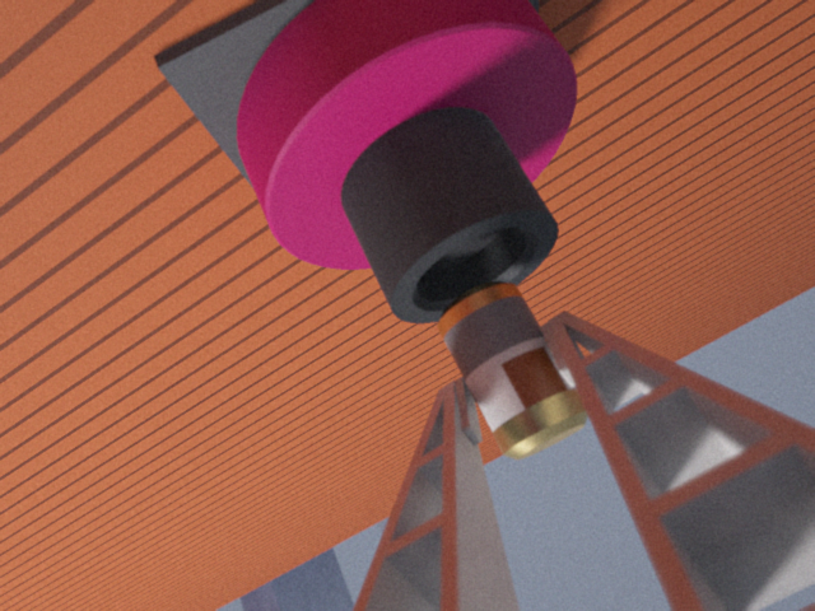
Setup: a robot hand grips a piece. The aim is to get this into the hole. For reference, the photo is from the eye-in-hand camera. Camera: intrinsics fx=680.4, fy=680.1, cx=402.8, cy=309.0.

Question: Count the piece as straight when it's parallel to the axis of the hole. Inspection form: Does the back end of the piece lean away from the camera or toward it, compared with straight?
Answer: The back end leans 4° away from the camera.

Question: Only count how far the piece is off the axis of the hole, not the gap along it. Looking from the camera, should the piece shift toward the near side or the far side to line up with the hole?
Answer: Near side

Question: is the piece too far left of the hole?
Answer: yes

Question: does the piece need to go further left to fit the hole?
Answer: no
